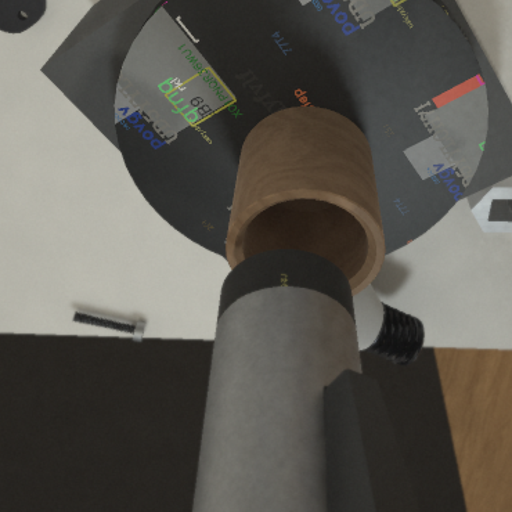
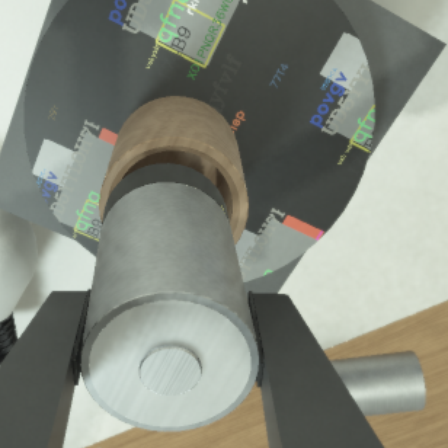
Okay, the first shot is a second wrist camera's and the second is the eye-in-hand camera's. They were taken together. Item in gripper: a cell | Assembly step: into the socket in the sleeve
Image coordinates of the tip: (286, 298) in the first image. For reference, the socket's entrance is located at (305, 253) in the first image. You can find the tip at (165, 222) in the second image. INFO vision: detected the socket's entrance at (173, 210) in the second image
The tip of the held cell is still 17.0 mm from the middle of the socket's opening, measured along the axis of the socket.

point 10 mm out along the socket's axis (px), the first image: (304, 280)
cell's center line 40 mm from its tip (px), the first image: (285, 448)
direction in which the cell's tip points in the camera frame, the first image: [0.00, -0.51, 0.86]
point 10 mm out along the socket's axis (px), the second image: (172, 225)
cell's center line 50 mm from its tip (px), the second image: (169, 332)
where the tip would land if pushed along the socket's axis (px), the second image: (167, 196)
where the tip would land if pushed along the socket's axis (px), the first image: (288, 251)
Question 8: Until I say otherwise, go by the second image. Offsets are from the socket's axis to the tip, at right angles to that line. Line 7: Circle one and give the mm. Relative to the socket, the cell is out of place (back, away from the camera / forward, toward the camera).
Forward, toward the camera, 4 mm
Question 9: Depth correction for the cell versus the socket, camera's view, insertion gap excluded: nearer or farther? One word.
farther
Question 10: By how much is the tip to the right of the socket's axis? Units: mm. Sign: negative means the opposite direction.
-2
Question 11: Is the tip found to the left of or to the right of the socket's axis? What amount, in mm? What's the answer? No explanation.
left, 2 mm
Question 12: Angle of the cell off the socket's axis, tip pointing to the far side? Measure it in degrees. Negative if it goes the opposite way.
0
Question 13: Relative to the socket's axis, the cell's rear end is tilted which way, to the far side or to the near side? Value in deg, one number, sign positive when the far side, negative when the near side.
0
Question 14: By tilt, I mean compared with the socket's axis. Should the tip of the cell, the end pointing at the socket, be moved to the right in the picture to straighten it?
Yes
